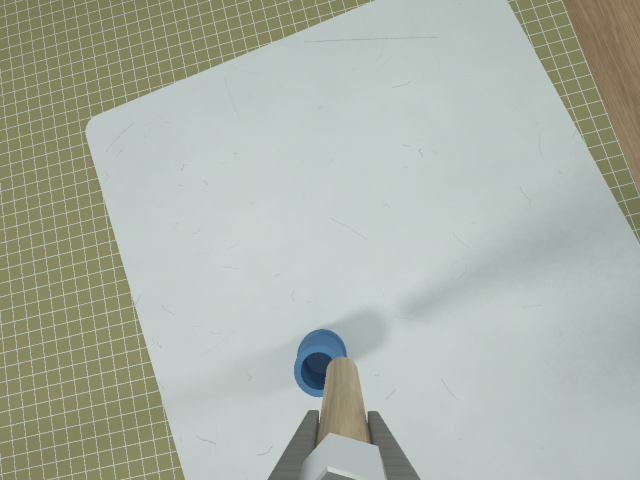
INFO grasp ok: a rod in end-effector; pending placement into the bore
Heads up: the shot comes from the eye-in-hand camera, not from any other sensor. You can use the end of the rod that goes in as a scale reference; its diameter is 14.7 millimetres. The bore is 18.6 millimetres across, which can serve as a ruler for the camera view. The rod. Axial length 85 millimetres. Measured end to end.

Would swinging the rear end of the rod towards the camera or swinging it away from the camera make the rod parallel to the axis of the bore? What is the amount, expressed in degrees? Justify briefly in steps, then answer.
Leading end at (342, 371)
50 mm back along its center line: (343, 428)
If it were straight, that would be at (343, 428)
The difference has a component of 0.0 px towards the camera
At about 3.55 px/mm, that's 0.0 / 3.55 = 0.0 mm
Its rear end leans asin(0.0 / 50) = 0° that way
Final answer: 0 deg
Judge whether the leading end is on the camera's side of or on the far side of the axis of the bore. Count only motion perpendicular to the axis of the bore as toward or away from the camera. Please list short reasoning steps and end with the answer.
Leading end at (342, 371), bore at (318, 370)
Gap along the axis ≈ 11.5 mm
Pushed straight in, it lands at (342, 364)
Its miss has a component of 10.1 px towards the camera
Scale that way ≈ 2.03 px/mm
Offset = 10.1 / 2.03 = 5.0 mm
Final answer: camera's side
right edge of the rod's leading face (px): (353, 373)
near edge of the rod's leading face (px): (343, 359)
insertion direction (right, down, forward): [0.07, 0.11, 0.99]
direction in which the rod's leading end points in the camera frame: [0.07, 0.11, 0.99]
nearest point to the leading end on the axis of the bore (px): (316, 379)
